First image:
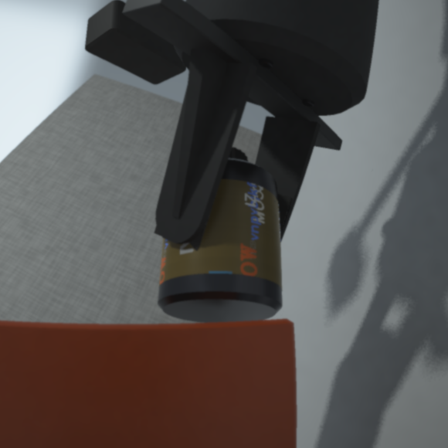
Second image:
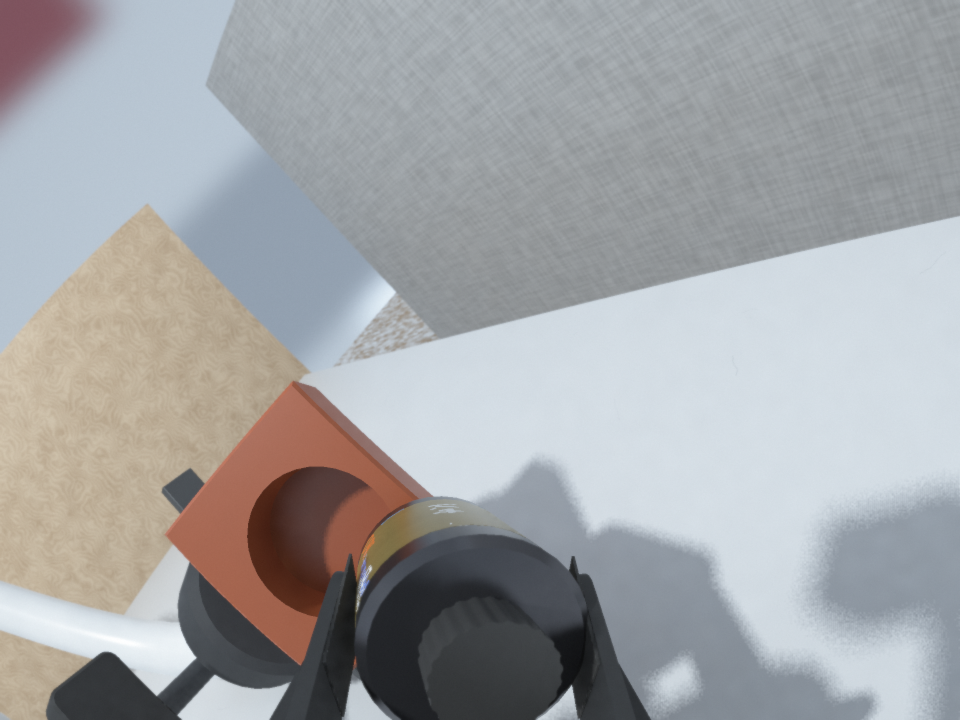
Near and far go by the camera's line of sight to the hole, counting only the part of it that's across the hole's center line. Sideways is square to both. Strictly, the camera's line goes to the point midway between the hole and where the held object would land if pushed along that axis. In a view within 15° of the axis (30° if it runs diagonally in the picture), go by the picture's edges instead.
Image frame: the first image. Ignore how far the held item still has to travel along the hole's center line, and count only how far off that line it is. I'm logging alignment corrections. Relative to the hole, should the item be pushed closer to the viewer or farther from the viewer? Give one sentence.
It should be pushed closer to the viewer.
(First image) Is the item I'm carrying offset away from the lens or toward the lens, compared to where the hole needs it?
It's offset away from the lens.
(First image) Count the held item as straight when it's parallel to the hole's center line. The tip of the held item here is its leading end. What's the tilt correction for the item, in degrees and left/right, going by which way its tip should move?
5° right
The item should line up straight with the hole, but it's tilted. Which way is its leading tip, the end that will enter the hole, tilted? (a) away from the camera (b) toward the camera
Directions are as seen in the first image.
b
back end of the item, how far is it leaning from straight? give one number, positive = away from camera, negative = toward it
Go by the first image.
+6°
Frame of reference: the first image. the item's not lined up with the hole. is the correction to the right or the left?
to the left
